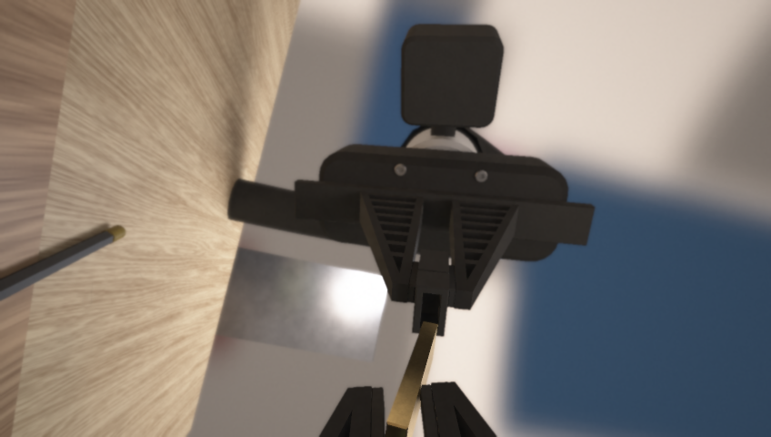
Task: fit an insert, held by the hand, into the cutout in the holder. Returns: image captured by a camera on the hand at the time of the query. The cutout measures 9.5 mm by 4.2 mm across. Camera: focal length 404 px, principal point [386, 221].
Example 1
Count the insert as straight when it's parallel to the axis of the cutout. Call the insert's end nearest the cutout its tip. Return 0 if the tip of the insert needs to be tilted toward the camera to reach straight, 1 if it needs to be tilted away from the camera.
0
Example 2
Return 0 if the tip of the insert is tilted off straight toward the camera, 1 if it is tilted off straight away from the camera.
1
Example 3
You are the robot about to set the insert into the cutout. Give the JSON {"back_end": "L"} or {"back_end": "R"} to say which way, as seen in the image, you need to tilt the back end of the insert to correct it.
{"back_end": "R"}
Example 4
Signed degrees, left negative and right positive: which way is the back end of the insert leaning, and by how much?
-6.9°
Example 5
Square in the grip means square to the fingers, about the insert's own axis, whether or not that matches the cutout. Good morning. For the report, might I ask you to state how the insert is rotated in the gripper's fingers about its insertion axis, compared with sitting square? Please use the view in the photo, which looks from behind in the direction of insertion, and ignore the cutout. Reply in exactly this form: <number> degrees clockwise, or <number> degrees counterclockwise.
9.4 degrees clockwise
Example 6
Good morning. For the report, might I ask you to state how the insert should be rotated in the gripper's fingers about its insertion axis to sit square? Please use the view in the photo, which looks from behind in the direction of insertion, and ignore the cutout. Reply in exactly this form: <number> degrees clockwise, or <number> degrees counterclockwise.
9.4 degrees counterclockwise
